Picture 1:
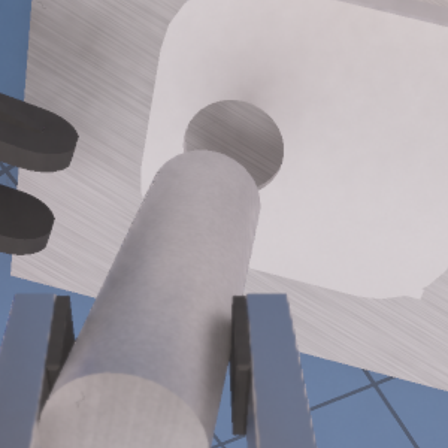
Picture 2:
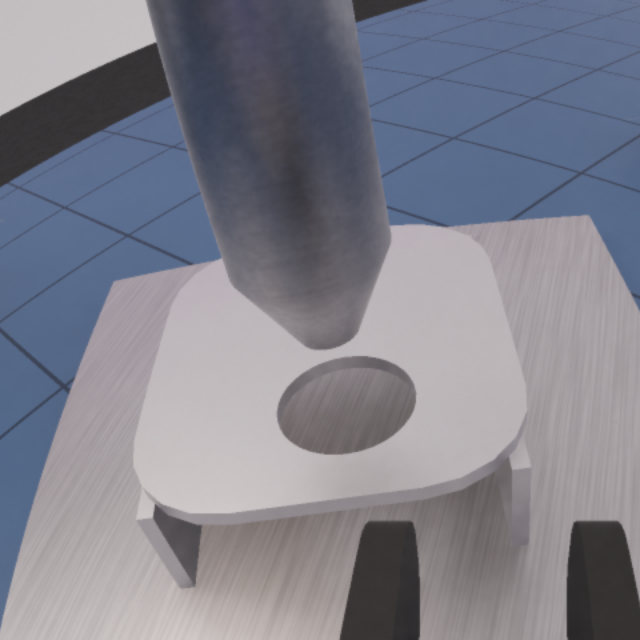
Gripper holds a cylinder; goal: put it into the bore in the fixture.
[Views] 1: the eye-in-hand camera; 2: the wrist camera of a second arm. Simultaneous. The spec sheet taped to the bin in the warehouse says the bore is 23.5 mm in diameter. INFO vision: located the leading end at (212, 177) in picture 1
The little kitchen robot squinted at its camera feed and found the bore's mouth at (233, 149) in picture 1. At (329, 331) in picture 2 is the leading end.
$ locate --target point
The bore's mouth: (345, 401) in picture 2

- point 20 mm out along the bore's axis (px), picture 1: (218, 186)
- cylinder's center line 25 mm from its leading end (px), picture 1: (195, 227)
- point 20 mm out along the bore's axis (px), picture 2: (324, 303)
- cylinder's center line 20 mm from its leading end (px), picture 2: (298, 211)
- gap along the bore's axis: 1.6 cm
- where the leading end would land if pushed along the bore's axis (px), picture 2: (347, 409)
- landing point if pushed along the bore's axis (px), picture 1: (224, 147)
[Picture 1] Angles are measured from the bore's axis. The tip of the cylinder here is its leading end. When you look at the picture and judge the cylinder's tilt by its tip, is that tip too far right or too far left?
The tip is too far left.
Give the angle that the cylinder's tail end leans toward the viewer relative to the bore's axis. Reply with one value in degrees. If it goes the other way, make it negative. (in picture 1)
3.0
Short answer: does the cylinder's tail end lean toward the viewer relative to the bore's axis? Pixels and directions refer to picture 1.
yes
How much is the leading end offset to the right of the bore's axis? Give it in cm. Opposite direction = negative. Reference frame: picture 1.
-0.2
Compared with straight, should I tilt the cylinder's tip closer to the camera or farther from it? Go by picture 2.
Farther from the camera.
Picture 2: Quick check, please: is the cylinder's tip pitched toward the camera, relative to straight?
Yes
